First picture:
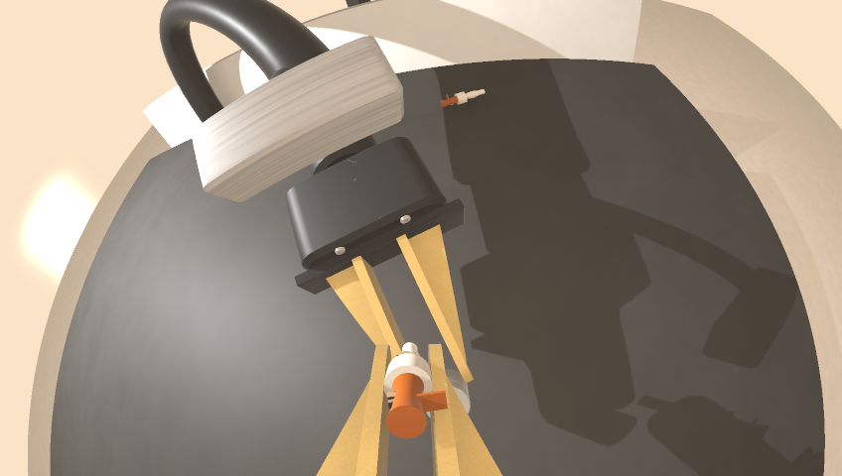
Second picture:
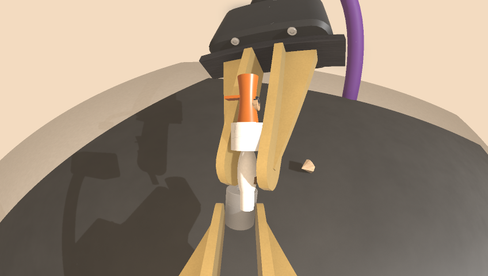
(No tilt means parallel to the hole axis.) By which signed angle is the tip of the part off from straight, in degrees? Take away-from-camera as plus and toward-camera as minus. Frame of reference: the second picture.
-5°
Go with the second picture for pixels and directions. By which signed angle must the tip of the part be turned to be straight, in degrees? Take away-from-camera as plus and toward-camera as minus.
+5°
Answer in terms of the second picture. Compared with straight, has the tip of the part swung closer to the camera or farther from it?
closer
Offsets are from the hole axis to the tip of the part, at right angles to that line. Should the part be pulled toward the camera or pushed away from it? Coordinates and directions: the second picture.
pushed
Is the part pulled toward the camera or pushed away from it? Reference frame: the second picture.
pulled
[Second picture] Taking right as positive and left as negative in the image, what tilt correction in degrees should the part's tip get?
-4°
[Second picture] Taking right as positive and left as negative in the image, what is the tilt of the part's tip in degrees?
4°
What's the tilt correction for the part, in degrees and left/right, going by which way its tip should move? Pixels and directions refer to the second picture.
4° left
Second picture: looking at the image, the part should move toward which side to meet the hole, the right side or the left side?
the left side
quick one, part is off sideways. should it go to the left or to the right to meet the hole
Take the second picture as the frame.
to the left
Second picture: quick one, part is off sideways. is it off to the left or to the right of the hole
to the right
